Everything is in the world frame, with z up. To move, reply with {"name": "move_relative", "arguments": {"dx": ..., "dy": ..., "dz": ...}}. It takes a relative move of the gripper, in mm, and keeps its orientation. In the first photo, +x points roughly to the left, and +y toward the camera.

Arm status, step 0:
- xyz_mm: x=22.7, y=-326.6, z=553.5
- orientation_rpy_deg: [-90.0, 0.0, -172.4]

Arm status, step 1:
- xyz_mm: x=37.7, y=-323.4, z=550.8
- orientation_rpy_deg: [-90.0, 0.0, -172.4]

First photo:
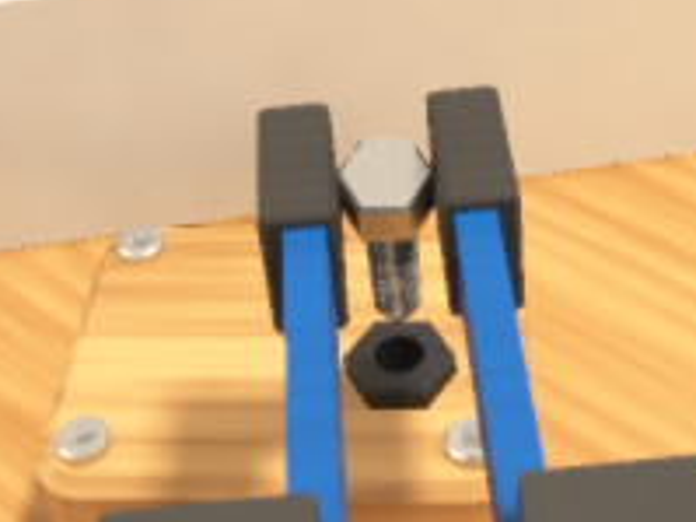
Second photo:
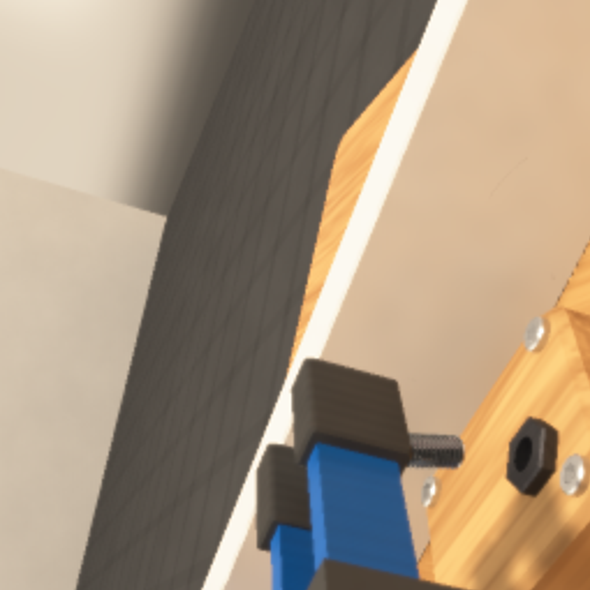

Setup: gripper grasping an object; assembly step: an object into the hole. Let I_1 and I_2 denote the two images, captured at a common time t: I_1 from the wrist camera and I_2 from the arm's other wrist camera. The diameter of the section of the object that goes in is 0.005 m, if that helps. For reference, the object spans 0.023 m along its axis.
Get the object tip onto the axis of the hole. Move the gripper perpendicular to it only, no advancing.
{"name": "move_relative", "arguments": {"dx": 1.0, "dy": -4.4, "dz": 0.0}}
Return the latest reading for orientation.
[-90.0, 0.0, -172.4]
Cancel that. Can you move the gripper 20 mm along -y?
{"name": "move_relative", "arguments": {"dx": 0.0, "dy": -20.0, "dz": 0.0}}
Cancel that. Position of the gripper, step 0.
x=22.7, y=-326.6, z=553.5
